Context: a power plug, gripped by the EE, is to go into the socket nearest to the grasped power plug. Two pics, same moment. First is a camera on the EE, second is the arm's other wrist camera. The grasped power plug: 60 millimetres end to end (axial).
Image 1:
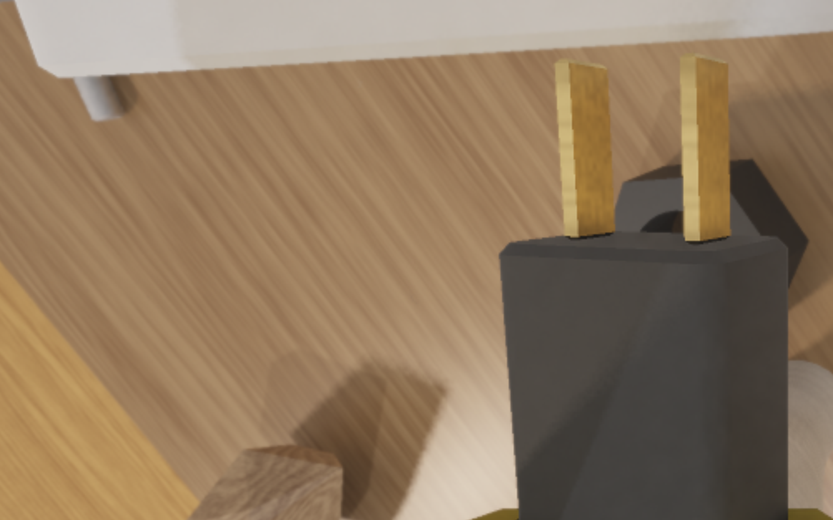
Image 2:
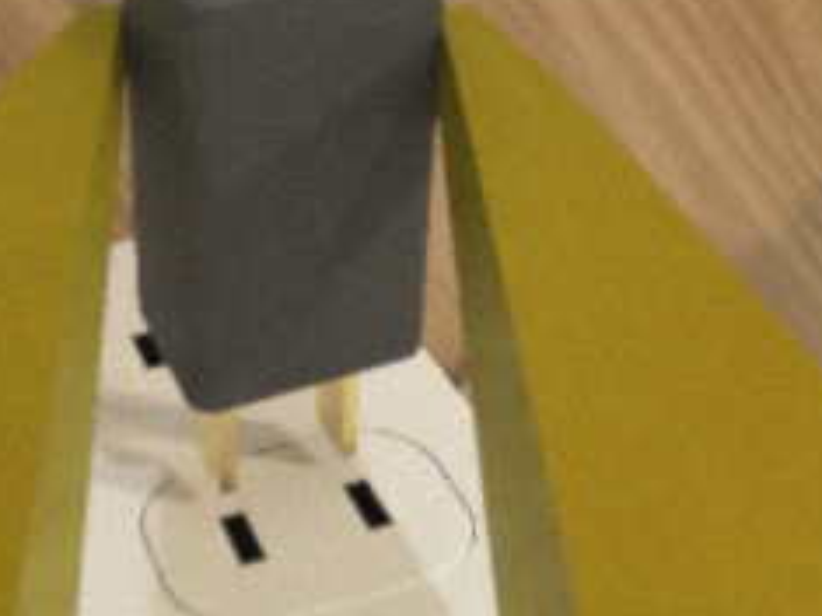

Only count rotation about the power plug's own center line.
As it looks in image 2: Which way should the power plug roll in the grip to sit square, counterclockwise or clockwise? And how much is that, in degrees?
22° clockwise
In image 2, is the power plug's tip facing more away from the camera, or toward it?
away
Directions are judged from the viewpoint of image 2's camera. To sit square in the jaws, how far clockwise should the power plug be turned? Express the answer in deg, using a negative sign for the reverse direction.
22
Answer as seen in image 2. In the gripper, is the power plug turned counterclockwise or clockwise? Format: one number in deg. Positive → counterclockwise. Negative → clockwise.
22
